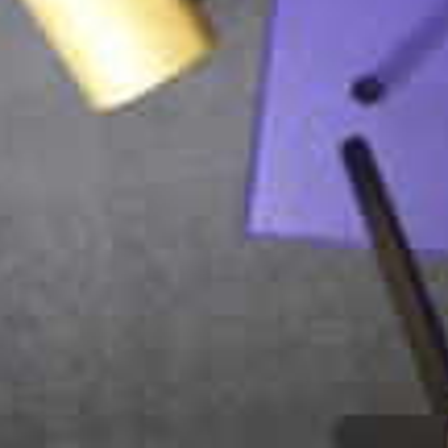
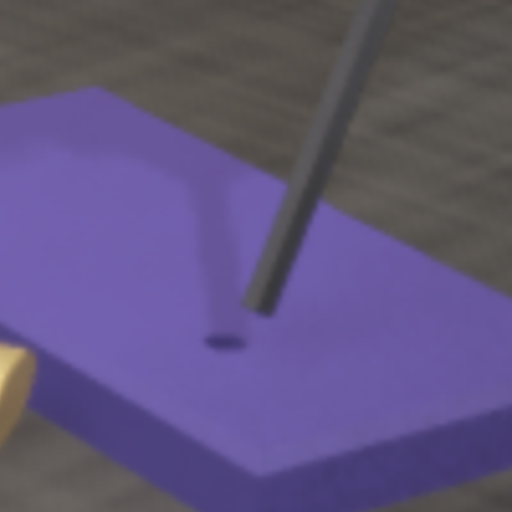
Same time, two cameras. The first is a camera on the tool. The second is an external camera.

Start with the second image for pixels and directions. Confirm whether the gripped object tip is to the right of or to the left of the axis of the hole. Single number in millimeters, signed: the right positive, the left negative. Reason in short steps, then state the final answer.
Tip at (256, 311), hole at (225, 342)
Gap along the axis ≈ 4.1 mm
Pushed straight in, it lands at (252, 361)
Its miss has a component of 28.4 px to the right
Scale that way ≈ 13.03 px/mm
Offset = 28.4 / 13.03 = 2.2 mm
Answer: 2.2
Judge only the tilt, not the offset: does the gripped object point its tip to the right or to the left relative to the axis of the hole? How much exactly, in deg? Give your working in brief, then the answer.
Tip at (256, 311)
20 mm back along its center line: (353, 66)
If it were straight, that would be at (279, 63)
The difference has a component of 74.8 px to the right
At about 13.41 px/mm, that's 74.8 / 13.41 = 5.6 mm
Its rear end leans asin(5.6 / 20) = 16° that way, so its tip points to the left
Answer: 16 degrees left
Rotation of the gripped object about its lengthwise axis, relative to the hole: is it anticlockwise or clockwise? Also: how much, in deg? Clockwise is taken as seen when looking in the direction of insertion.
Can't tell exactly from this view: somewhere between 1 degree anticlockwise and 35 degrees anticlockwise. I'd look again from closer, or from another side.
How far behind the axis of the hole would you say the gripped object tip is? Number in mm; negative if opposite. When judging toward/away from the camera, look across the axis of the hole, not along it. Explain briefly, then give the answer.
The second image: tip at (256, 311), hole at (225, 342)
The first image: tip at (353, 147), hole at (367, 90)
Let g be the gap along the axis, d the offset away from the second image's camera, and s the offset to the right in the second image
s ≈ 2.2 mm
In the second image it looks 2.6 mm out along the axis: 0.92 g + 0.4 d = 2.6
In the first image it looks 5.3 mm out along the axis: 0.5 g - 0.72 d + 0.48 s = 5.3
Solving: g = 4.1 mm, d = -3.0 mm
Answer: -3.0
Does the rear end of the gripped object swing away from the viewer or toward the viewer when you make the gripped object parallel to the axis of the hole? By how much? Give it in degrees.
14 degrees toward
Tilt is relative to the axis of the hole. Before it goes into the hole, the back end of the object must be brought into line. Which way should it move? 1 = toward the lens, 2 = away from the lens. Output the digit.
1
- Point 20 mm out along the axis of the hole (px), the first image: (334, 209)
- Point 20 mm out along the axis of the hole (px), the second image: (246, 99)
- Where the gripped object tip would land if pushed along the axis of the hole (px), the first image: (359, 124)
